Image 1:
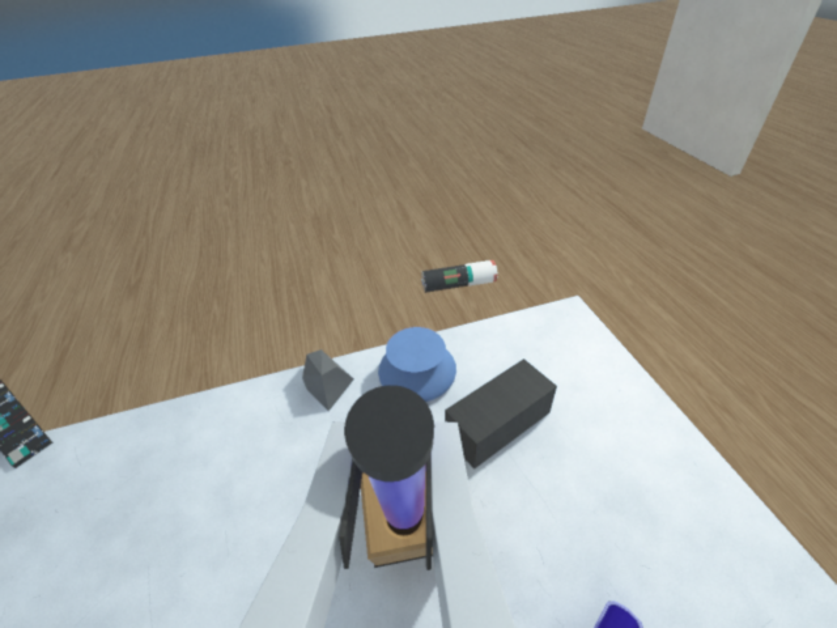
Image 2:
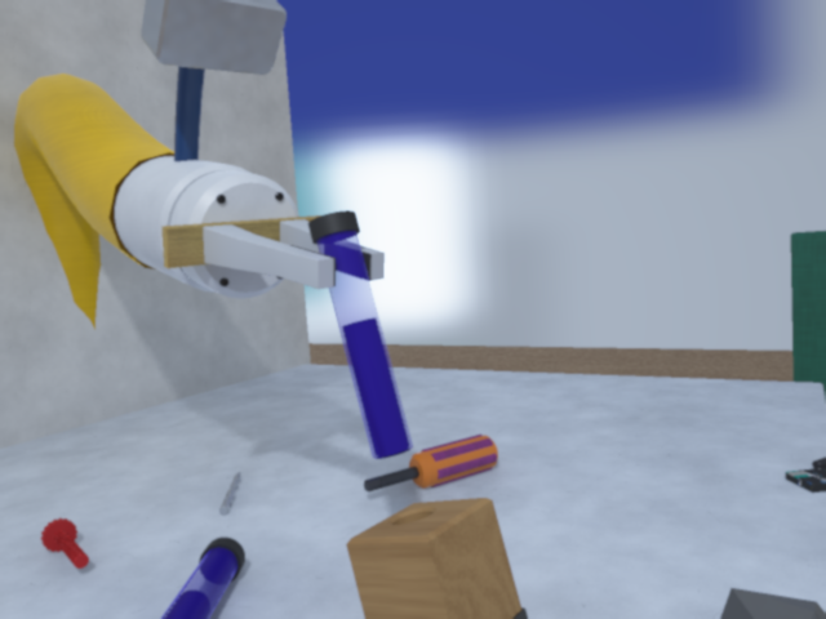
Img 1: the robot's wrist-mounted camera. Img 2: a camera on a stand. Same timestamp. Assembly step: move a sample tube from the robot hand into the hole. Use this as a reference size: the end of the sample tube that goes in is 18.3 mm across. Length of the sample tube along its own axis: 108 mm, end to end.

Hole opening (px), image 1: (404, 514)
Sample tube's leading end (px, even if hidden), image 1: (403, 506)
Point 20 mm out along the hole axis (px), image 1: (402, 507)
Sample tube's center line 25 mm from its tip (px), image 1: (401, 495)
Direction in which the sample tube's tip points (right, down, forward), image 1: [0.00, 0.54, 0.84]
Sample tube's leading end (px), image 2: (393, 453)
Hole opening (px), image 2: (412, 515)
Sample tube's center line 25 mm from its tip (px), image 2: (378, 397)
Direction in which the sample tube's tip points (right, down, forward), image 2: [0.26, 0.96, -0.07]
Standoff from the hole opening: 0.028 m
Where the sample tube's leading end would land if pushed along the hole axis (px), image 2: (409, 516)
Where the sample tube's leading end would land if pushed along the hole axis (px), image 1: (405, 516)
